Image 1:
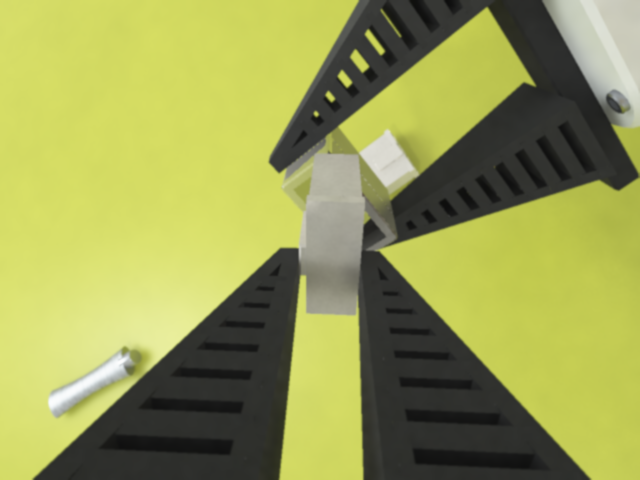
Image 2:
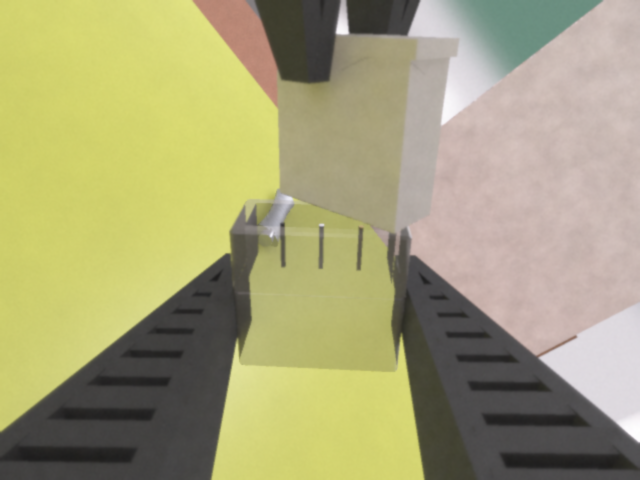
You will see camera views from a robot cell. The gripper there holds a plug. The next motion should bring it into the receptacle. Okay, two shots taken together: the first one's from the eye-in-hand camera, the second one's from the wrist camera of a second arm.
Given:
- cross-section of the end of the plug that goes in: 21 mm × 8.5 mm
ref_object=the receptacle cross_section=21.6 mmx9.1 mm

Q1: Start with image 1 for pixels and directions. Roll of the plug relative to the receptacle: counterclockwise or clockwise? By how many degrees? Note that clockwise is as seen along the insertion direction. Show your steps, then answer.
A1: Across its leading end, its midline runs from [314, 200] to [355, 202]
Matched to the receptacle, that would run from [318, 212] to [351, 190]
So it's rolled about 40° clockwise
Answer: clockwise, 40 degrees

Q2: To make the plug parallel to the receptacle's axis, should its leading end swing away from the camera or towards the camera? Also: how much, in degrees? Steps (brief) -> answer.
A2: Leading end at [334, 201]
20 mm back along its center line: [333, 254]
If it were straight, that would be at [333, 254]
The difference has a component of 0.0 px towards the camera
At about 4.91 px/mm, that's 0.0 / 4.91 = 0.0 mm
Its rear end leans asin(0.0 / 20) = 0° that way
Answer: 0 degrees

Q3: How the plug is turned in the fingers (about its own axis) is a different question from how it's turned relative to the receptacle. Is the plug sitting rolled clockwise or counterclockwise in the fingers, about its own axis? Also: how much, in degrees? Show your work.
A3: Across its leading end, its midline runs from [314, 200] to [355, 202]
Square in the fingers, that would run from [314, 200] to [355, 202]
So it's rolled about 0°
Answer: 0 degrees

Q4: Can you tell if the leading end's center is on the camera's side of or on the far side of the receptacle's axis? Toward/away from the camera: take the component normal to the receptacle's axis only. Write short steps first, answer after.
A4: Image 1: leading end at [334, 201], receptacle at [341, 214]
Image 2: leading end at [350, 204], receptacle at [321, 215]
Let g be the gap along the axis, d the offset away from image 1's camera, and s the offset to the right in image 1
s ≈ -1.4 mm
In image 1 it looks -2.6 mm out along the axis: 0.47 g + 0.88 d + 0.01 s = -2.6
In image 2 it looks 1.7 mm out along the axis: 0.92 g + 0.25 d - 0.29 s = 1.7
Solving: g = 2.6 mm, d = -4.3 mm
Answer: camera's side
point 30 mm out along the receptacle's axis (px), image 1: [341, 302]
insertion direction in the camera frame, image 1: [0.04, -0.52, 0.85]
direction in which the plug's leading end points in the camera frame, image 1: [0.04, -0.52, 0.85]
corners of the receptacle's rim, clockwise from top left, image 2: [256, 202], [391, 207], [396, 230], [244, 225]
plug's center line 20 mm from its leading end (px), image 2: [357, 56]
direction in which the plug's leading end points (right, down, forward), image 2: [-0.01, 0.90, 0.43]
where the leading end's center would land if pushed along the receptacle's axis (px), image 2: [350, 220]
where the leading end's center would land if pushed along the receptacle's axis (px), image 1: [334, 196]

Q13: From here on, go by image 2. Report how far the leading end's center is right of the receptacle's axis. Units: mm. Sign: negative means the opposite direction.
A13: 4.2

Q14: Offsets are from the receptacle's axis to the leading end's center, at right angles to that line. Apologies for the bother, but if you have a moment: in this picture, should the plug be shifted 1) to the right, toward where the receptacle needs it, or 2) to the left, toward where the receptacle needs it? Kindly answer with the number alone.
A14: 2
